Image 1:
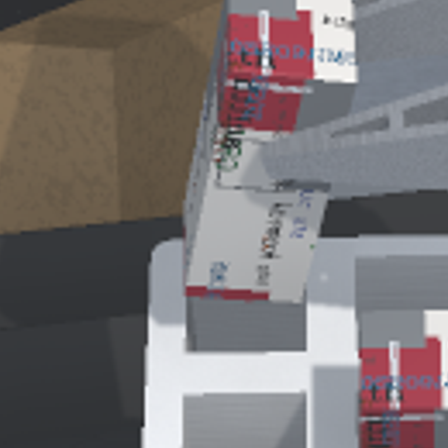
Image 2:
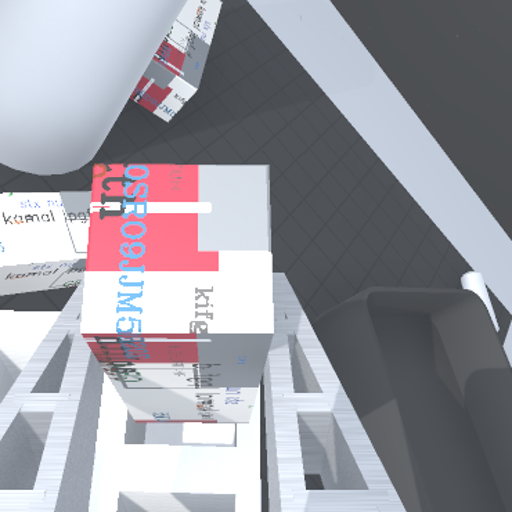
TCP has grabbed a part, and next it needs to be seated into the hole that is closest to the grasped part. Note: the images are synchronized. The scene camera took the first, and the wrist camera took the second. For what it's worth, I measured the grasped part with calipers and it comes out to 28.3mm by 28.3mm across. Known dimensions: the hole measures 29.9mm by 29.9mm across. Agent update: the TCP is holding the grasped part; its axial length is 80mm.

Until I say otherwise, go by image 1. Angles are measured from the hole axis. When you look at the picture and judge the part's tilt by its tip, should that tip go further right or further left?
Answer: The tip should go further right.
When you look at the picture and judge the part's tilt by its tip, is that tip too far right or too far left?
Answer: The tip is too far left.
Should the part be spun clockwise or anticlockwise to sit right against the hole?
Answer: clockwise
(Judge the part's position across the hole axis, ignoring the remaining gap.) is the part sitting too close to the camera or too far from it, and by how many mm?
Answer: too far from the camera, 3.3 mm
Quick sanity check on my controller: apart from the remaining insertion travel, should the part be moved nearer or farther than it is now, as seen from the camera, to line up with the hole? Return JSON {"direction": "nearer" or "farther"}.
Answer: {"direction": "nearer"}
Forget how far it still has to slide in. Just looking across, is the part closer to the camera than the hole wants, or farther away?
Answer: farther away
